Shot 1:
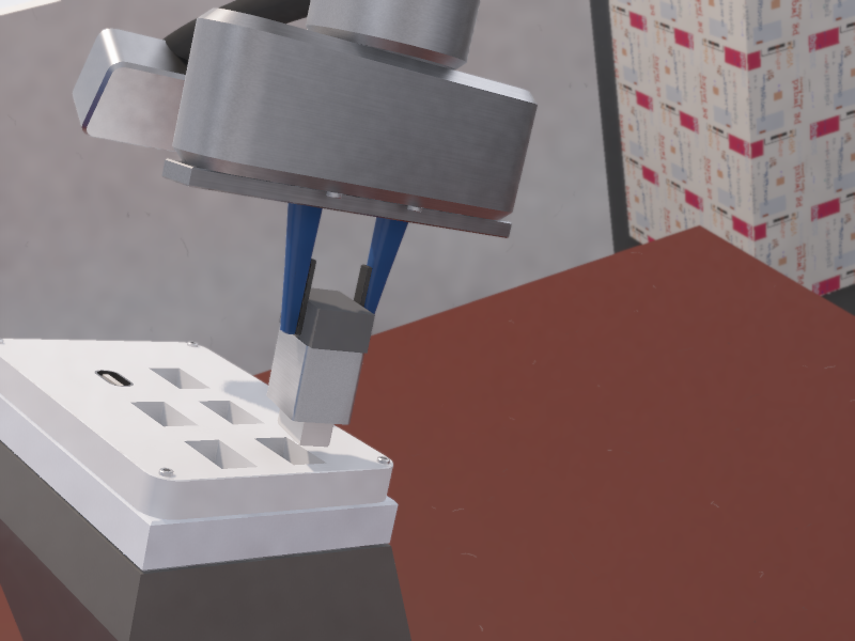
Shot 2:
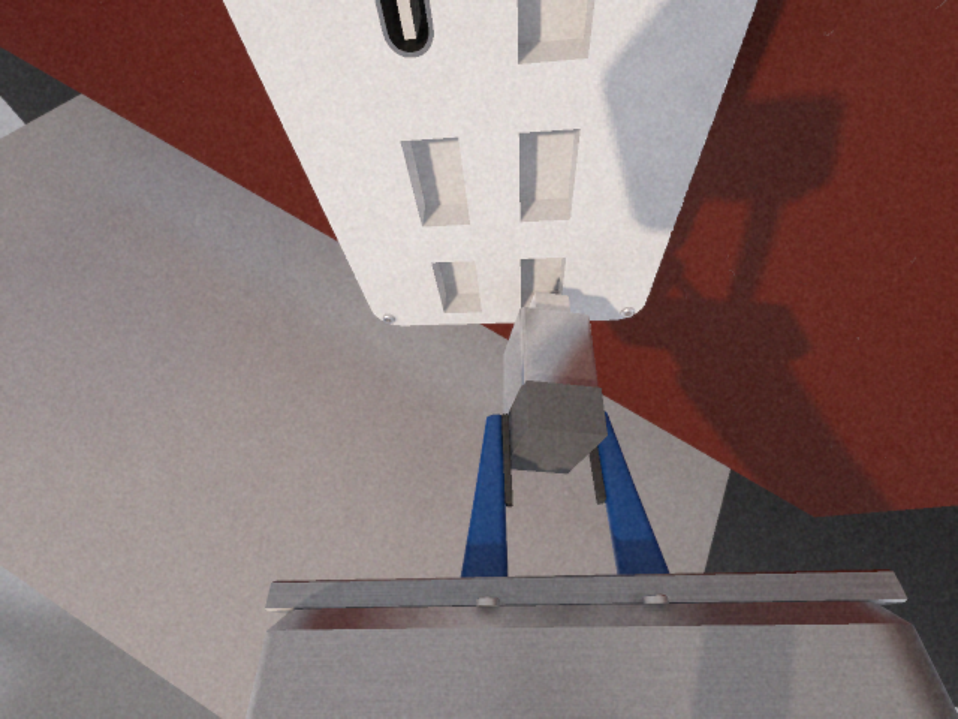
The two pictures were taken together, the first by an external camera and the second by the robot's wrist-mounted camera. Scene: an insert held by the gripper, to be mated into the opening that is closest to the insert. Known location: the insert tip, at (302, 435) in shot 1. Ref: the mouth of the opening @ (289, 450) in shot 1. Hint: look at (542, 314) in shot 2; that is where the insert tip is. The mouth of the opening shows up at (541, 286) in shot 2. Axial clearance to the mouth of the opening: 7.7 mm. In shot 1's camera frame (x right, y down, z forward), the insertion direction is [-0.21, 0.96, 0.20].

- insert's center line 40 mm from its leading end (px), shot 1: (324, 324)
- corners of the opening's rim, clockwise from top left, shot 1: (253, 438), (286, 437), (326, 463), (293, 465)
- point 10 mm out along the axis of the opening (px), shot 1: (295, 423)
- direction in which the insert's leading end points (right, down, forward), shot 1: [-0.21, 0.96, 0.20]
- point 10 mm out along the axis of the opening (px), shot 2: (543, 309)
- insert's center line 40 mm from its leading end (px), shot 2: (548, 424)
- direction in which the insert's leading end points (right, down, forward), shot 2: [0.04, -0.84, 0.53]
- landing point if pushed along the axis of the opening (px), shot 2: (541, 296)
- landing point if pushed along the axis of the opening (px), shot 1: (298, 456)
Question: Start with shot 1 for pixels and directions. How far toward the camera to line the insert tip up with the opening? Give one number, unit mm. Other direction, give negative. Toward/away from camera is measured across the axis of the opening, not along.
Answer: -4.3
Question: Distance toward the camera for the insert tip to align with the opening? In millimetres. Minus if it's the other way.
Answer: -4.3
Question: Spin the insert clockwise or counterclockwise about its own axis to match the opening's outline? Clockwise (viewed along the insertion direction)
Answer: counterclockwise
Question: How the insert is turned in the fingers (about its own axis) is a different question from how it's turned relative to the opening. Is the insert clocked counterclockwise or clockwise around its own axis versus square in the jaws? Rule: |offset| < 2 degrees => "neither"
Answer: clockwise
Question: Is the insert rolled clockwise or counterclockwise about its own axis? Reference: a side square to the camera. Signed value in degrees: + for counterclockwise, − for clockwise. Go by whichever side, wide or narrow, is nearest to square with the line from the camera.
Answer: 24
